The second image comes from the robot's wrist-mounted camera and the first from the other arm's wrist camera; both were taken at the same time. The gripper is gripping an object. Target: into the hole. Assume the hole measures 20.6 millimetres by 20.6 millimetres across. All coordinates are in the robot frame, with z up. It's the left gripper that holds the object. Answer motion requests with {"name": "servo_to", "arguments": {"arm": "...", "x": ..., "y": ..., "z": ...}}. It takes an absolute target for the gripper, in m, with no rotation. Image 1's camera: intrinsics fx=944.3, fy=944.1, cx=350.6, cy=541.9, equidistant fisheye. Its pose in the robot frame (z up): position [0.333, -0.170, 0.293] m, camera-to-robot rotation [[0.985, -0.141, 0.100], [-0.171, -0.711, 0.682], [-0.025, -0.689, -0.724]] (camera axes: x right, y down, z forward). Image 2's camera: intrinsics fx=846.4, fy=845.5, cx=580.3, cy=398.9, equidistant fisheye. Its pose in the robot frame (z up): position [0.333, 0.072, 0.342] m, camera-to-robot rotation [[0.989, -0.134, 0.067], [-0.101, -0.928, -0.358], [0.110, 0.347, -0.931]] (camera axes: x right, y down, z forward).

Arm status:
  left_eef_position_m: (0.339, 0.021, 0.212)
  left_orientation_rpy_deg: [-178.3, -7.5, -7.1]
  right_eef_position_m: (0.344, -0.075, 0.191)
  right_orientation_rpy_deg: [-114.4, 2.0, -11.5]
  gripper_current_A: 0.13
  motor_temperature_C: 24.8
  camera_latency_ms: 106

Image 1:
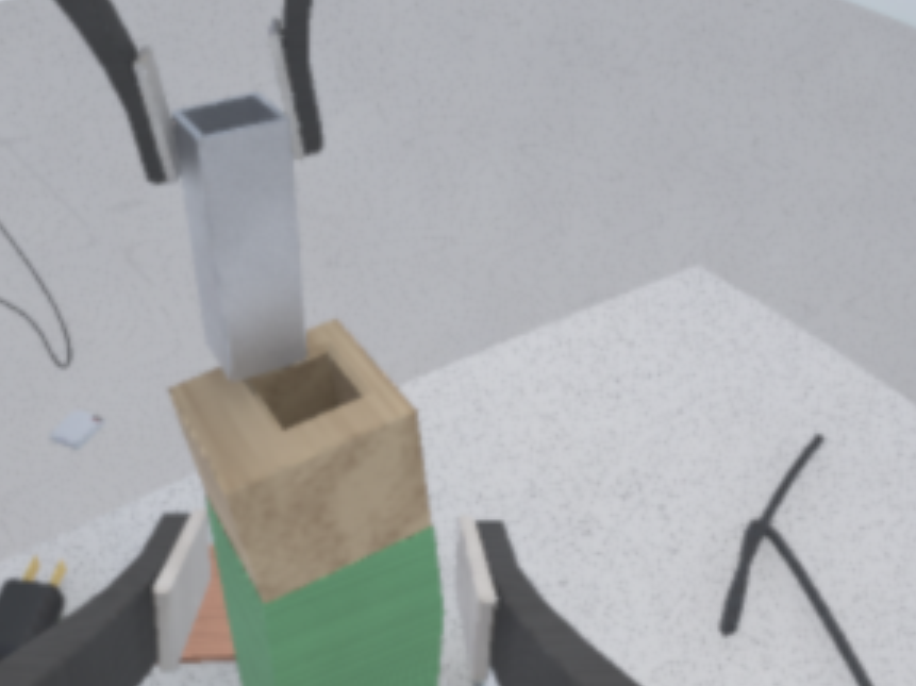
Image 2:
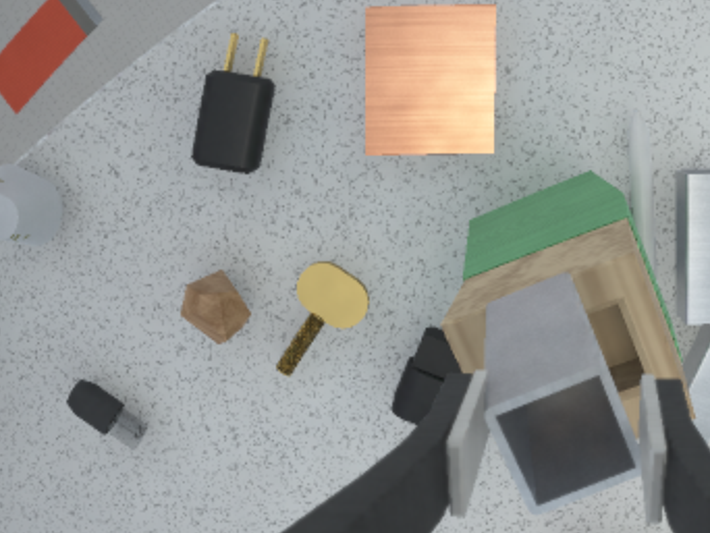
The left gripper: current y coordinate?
0.021
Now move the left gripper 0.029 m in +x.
{"name": "servo_to", "arguments": {"arm": "left", "x": 0.368, "y": 0.021, "z": 0.212}}
